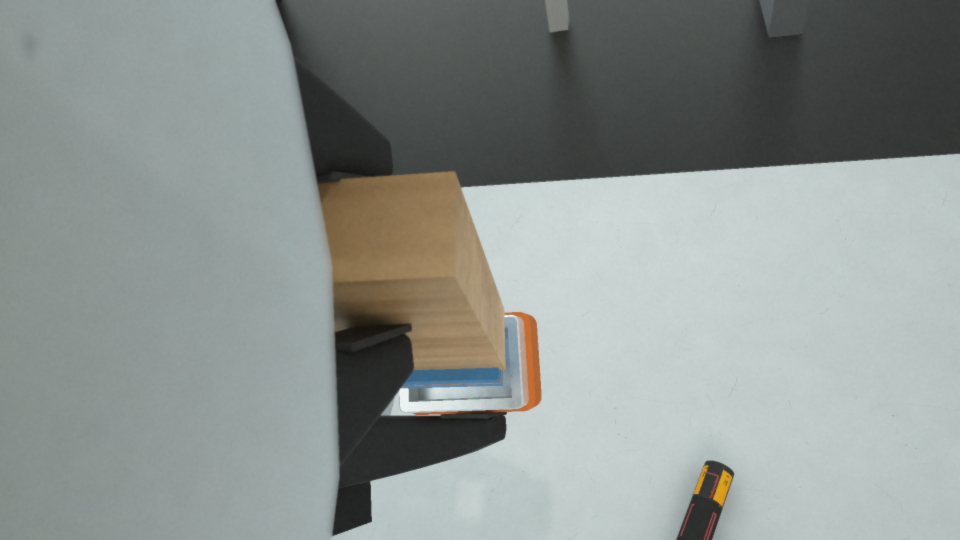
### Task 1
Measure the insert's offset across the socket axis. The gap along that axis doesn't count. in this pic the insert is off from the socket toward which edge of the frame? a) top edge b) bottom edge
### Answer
a

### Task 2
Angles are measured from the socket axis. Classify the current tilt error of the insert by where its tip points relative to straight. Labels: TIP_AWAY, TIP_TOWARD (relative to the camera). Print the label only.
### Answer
TIP_AWAY

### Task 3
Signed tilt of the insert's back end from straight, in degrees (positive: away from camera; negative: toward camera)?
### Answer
-7°

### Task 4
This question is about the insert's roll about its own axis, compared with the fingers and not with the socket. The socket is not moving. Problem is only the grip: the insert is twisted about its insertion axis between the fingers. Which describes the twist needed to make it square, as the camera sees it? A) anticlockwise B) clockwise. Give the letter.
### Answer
A

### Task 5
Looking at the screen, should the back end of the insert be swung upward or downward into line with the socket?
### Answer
downward

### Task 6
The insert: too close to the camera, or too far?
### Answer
Too close

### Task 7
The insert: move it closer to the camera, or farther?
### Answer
Farther
